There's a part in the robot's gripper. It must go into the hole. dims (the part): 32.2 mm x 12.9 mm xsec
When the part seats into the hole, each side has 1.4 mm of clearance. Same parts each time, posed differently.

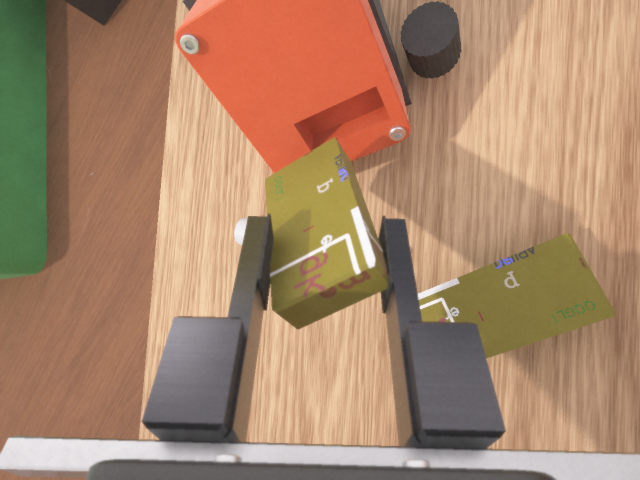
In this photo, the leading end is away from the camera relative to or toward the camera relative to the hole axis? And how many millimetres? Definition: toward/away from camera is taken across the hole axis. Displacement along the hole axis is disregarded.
away, 12.6 mm
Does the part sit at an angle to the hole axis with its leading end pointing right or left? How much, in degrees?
left, 9°
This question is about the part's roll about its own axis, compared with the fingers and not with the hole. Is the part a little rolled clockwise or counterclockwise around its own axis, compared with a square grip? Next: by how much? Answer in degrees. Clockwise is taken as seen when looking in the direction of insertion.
counterclockwise, 31°
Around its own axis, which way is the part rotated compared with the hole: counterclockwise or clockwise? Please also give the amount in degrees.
counterclockwise, 3°
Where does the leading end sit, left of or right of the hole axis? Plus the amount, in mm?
left, 13.1 mm
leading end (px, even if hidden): (307, 168)

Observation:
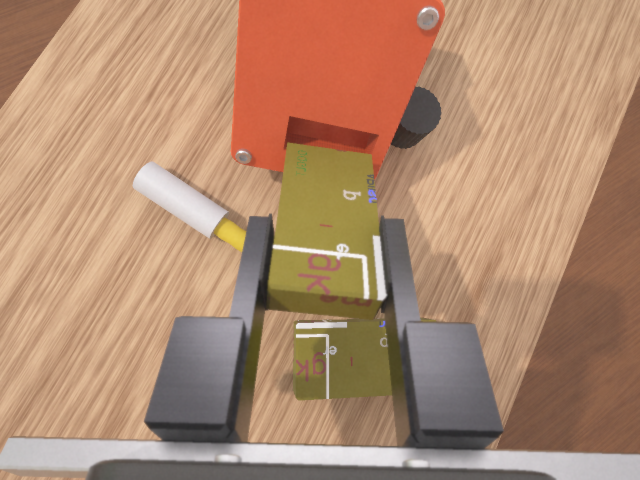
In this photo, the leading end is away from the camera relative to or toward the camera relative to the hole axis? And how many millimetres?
away, 4.0 mm
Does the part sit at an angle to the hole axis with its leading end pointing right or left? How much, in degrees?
0°
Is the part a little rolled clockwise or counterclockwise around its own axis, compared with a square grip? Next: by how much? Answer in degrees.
clockwise, 9°
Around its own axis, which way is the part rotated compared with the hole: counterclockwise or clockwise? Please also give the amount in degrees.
counterclockwise, 4°
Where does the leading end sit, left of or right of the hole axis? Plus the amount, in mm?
left, 1.1 mm
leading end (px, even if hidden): (327, 160)

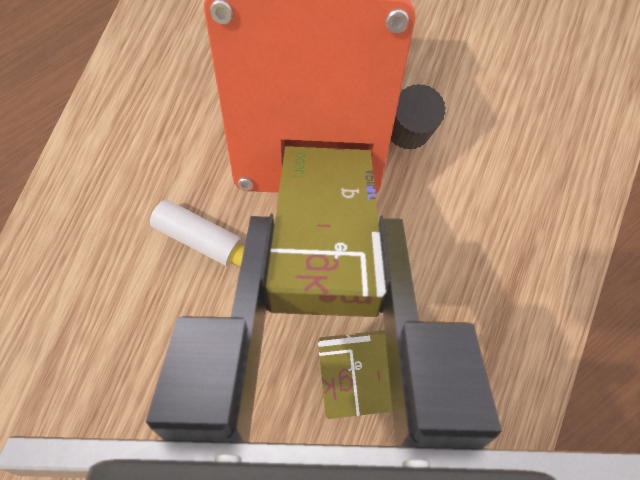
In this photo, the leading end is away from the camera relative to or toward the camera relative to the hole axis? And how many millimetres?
away, 0.8 mm
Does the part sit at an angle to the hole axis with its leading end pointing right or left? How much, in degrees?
0°
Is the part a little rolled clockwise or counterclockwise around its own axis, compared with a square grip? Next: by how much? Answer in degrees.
clockwise, 2°
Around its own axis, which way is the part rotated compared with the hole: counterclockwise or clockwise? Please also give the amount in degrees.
0°
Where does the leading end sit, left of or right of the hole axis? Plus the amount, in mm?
right, 0.3 mm
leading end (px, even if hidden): (327, 160)

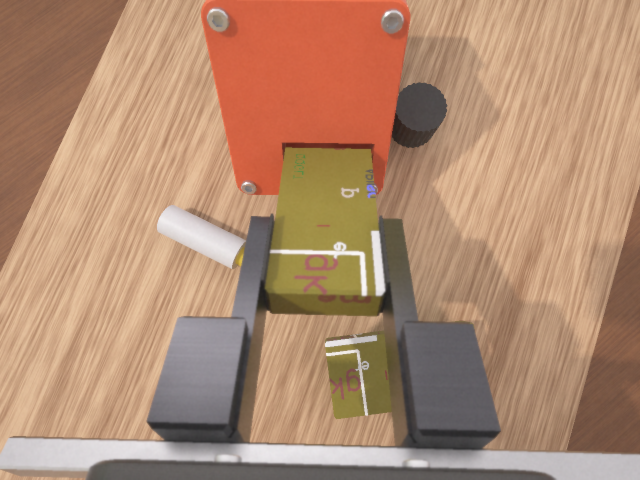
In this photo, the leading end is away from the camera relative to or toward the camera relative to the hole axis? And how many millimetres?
toward, 0.1 mm
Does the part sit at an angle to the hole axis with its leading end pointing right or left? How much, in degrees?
0°
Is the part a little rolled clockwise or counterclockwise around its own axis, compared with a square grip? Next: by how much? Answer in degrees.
0°
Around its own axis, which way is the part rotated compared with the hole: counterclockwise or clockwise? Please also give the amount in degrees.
0°
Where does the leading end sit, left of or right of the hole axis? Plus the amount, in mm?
0.0 mm
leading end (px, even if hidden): (327, 160)

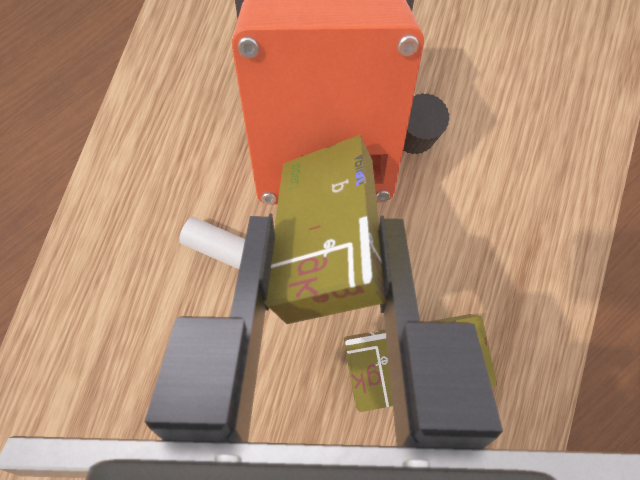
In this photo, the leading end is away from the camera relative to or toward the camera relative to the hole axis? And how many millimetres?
toward, 10.1 mm
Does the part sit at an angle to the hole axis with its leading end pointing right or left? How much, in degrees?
right, 3°
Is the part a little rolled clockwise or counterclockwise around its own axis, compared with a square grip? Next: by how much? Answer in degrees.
counterclockwise, 25°
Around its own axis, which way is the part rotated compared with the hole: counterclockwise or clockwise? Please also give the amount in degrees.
counterclockwise, 25°
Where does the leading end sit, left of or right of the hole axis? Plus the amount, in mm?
left, 6.3 mm
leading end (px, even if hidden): (327, 160)

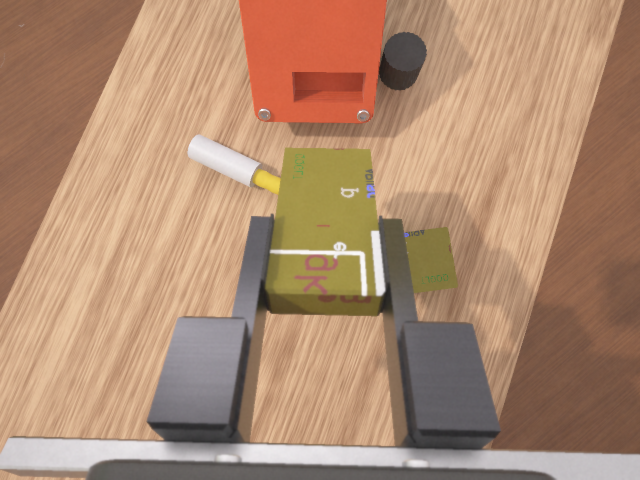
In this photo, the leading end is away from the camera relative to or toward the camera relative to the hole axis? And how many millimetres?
0.0 mm
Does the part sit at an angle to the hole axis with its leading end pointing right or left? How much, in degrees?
0°
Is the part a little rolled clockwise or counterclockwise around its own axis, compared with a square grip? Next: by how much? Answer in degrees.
0°
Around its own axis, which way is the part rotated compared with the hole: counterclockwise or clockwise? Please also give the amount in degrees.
0°
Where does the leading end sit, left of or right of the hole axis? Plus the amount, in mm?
0.0 mm
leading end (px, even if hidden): (327, 160)

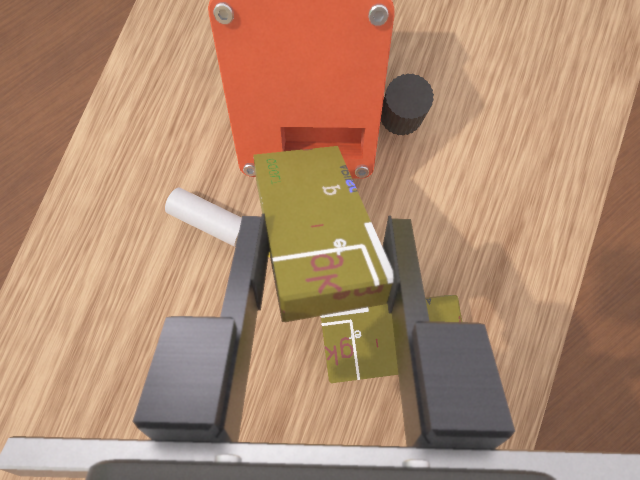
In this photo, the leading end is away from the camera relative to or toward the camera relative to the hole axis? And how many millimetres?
toward, 3.0 mm
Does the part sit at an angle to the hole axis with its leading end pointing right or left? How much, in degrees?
left, 14°
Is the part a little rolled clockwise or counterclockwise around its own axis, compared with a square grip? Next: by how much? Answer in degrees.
clockwise, 2°
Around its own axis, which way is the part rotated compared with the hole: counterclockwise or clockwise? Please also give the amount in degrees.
clockwise, 2°
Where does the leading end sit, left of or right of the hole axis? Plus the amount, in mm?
left, 10.3 mm
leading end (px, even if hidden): (296, 162)
